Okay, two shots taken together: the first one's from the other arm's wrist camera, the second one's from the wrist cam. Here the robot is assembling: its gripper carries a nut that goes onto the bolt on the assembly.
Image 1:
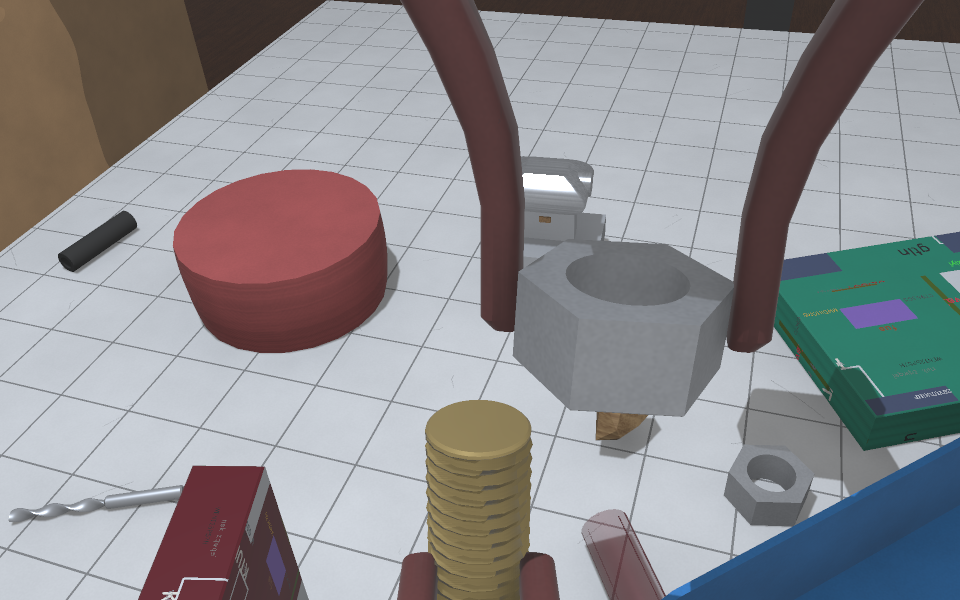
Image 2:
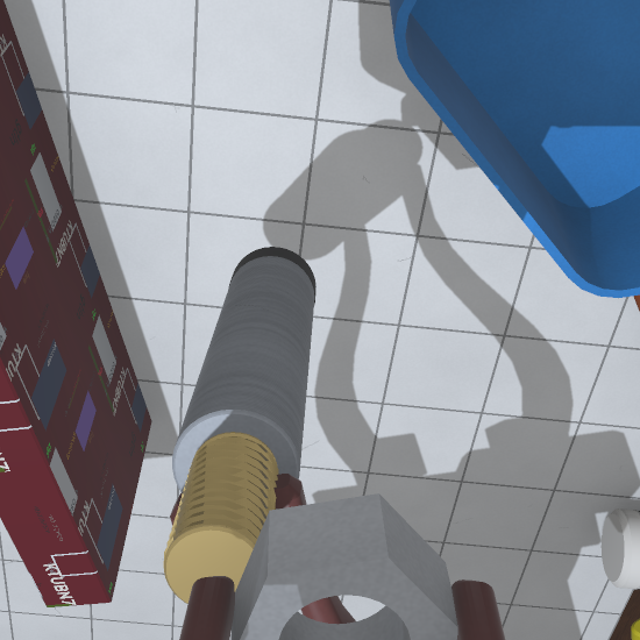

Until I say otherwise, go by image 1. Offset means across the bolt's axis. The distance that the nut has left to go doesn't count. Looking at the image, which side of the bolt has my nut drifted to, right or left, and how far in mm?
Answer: Right, 19.4 mm
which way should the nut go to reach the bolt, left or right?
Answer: left
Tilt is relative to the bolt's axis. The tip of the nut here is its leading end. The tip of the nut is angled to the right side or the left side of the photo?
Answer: It is angled to the left side.
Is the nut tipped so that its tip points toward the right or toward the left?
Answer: Its tip points toward the left.
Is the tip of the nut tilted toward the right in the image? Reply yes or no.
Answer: no
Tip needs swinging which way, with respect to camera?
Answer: Toward the camera.
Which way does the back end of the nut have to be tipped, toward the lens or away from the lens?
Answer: Away from the lens
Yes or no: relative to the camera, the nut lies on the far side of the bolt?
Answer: Yes
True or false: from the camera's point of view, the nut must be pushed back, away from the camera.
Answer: False
